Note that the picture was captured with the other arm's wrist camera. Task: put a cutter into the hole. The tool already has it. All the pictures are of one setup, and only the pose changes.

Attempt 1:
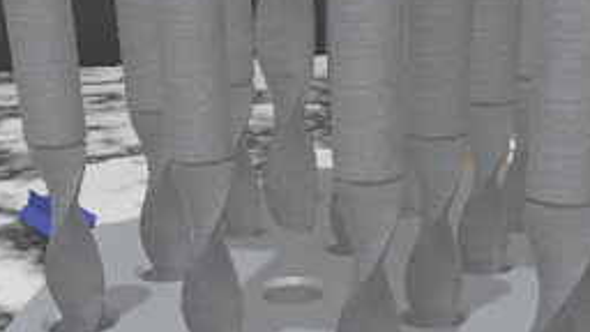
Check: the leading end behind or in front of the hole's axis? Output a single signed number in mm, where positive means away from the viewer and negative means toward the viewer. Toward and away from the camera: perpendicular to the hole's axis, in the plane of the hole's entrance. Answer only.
-0.1
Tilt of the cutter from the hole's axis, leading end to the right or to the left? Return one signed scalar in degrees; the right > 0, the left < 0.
1
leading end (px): [292, 225]

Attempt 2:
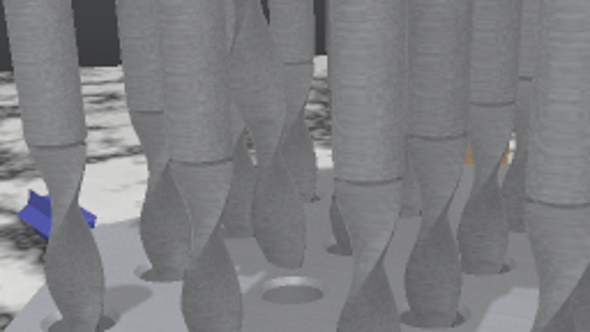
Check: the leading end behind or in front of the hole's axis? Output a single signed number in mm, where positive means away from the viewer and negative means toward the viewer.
1.3
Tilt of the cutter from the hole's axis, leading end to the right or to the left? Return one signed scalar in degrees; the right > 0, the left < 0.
5
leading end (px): [283, 261]

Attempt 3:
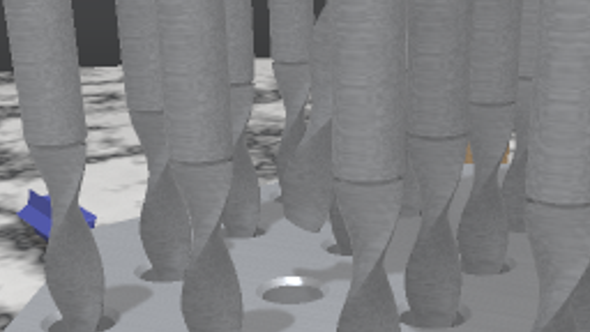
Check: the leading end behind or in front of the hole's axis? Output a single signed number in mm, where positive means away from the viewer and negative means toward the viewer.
6.0
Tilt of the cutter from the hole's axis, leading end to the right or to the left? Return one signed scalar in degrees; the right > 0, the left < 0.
-13
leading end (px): [301, 222]

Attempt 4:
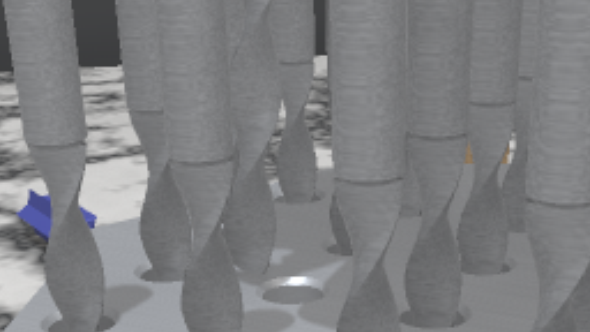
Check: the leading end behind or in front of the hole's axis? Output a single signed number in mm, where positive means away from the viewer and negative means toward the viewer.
7.2
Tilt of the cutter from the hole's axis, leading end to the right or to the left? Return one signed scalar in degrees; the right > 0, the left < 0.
-5
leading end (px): [248, 266]

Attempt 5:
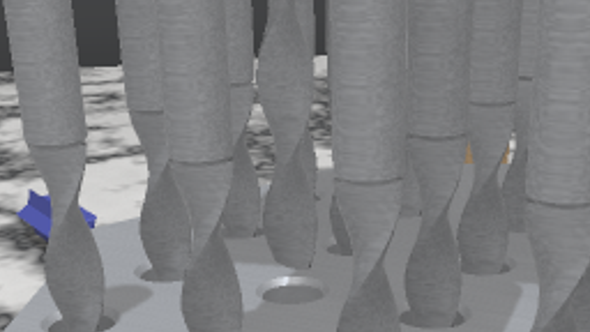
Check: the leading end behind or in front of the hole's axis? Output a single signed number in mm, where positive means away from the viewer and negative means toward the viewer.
0.0
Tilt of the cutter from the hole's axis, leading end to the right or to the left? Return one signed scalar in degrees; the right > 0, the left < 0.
0
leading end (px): [291, 262]
